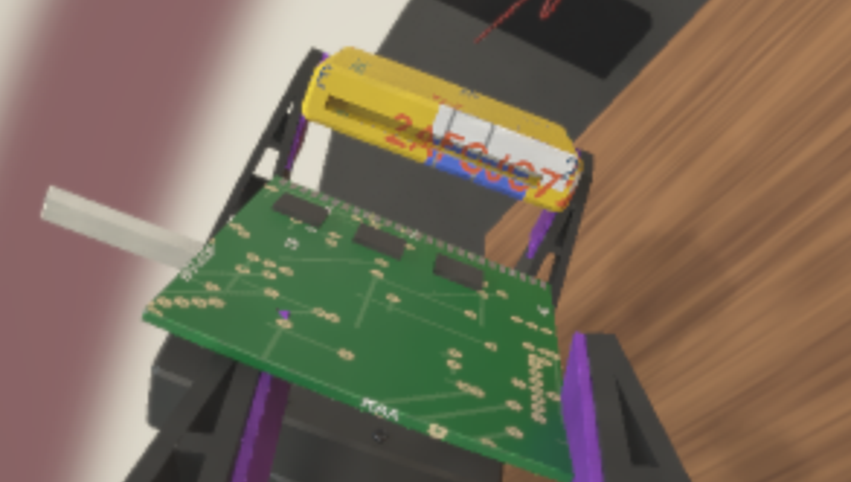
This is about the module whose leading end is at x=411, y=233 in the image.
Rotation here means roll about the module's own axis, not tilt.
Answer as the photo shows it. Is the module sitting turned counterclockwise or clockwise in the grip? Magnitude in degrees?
clockwise, 17 degrees

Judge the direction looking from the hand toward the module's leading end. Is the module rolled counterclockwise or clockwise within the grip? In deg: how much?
clockwise, 17 degrees

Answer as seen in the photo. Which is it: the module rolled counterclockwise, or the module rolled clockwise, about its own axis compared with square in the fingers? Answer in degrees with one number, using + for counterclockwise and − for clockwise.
-17

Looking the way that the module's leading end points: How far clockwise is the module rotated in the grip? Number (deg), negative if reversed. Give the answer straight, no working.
17
